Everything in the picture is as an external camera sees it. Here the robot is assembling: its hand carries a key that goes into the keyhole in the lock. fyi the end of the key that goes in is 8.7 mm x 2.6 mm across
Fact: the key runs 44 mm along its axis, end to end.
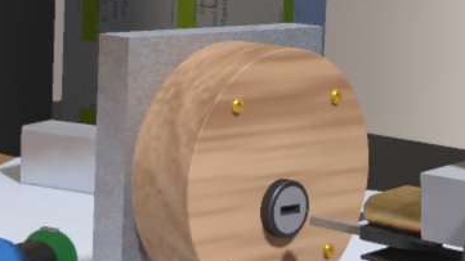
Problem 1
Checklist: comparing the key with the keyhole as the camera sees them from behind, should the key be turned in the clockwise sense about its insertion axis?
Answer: No
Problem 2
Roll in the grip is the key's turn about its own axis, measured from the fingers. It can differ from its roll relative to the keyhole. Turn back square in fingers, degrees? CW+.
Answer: -13°
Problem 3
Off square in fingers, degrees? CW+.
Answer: +13°
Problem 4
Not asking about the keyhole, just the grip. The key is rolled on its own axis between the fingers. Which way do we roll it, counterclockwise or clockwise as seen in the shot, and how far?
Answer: Counterclockwise, 13°
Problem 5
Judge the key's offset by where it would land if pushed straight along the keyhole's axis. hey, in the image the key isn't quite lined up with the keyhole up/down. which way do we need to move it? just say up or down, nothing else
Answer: up
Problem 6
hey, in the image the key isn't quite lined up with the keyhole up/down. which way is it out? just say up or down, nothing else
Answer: down
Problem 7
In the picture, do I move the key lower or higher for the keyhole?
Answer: Move it higher in the picture.
